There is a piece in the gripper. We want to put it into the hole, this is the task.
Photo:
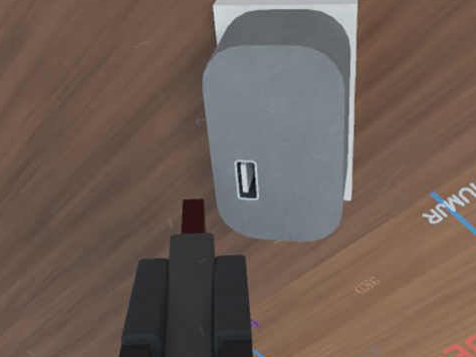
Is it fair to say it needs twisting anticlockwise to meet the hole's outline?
Yes

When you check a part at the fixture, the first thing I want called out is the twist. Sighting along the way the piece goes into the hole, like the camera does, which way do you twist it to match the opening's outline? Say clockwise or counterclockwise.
counterclockwise

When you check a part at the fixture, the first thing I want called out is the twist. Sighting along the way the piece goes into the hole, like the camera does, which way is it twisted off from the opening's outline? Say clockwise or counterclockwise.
clockwise

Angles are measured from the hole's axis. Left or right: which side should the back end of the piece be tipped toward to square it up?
Left

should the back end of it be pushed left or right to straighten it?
left

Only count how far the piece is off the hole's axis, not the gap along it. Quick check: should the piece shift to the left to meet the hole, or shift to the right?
It should shift to the right.

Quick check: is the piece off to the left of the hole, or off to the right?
It's off to the left.

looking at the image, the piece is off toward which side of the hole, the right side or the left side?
the left side

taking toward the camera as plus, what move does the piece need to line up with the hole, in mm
-19.1 mm
